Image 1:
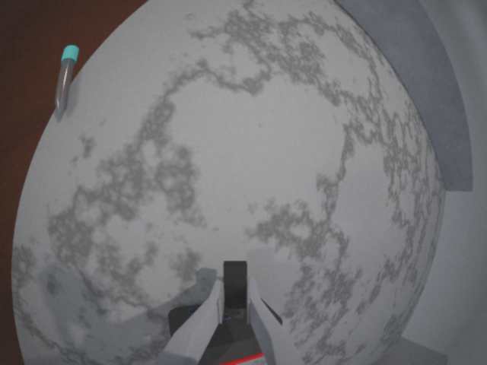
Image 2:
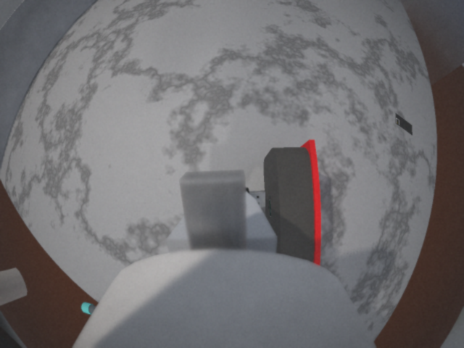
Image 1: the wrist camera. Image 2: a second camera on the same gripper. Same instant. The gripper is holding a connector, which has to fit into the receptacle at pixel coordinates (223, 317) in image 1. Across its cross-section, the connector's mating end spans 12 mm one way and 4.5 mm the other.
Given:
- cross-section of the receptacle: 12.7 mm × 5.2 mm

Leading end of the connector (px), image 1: (236, 316)
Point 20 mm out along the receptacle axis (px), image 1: (223, 299)
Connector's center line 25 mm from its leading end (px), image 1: (235, 292)
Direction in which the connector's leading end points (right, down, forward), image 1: [0.00, 1.00, 0.00]
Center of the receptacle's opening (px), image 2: (270, 207)
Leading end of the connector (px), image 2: (265, 198)
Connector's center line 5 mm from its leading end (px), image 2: (258, 199)
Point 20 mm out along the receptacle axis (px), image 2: (245, 209)
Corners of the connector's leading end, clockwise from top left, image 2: (264, 190), (265, 192), (265, 207), (264, 204)
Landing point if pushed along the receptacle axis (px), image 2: (271, 198)
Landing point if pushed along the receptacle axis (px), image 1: (236, 321)
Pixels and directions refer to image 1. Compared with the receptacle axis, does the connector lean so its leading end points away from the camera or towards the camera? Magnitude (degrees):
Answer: 0°
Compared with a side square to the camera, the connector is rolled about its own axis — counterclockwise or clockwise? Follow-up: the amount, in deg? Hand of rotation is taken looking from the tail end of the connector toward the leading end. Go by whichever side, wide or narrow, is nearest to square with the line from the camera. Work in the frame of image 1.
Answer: Can't tell exactly from this view: probably between 7° clockwise and 21° counterclockwise. I'd look again from closer, or from another side.
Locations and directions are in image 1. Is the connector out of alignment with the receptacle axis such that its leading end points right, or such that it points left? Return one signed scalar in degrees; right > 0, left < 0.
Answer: 0
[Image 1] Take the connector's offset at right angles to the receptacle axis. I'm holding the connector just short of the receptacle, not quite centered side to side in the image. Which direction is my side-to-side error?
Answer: Rightward.
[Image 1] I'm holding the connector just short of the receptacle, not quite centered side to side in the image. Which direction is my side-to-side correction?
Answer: Leftward.
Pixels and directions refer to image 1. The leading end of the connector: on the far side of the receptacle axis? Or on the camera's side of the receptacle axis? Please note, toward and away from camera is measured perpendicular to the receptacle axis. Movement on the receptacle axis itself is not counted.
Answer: Camera's side
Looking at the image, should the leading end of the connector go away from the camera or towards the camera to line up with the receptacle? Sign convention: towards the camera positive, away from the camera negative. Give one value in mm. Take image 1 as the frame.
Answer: -5.7
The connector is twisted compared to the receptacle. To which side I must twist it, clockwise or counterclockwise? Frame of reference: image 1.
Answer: Counterclockwise
